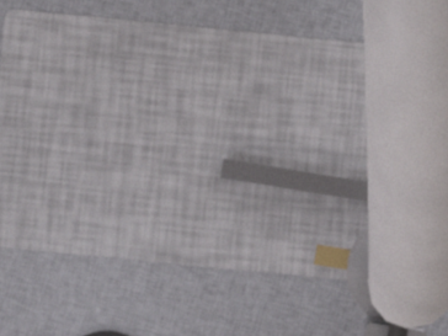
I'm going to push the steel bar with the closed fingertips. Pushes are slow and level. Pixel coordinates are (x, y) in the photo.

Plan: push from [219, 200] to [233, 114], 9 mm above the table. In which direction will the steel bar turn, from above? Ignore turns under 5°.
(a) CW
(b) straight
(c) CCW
a
